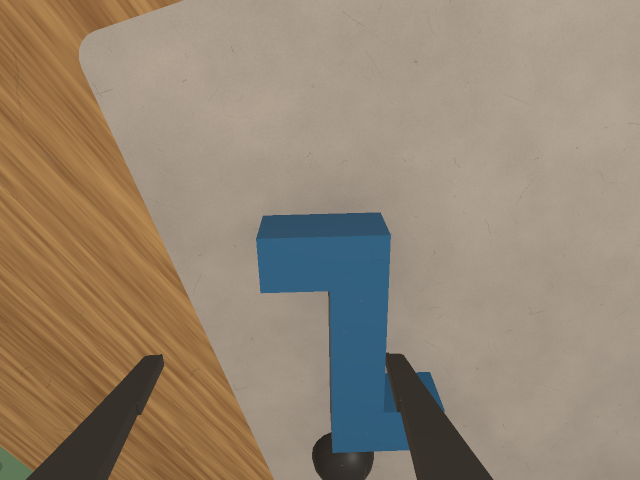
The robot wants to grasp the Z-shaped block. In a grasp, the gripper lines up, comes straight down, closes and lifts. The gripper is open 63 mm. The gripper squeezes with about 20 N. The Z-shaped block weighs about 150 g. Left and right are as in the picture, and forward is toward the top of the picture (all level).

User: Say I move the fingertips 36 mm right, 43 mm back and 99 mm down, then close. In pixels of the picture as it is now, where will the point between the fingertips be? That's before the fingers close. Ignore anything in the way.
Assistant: (360, 308)

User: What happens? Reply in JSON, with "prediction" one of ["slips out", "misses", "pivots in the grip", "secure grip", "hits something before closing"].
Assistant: {"prediction": "secure grip"}
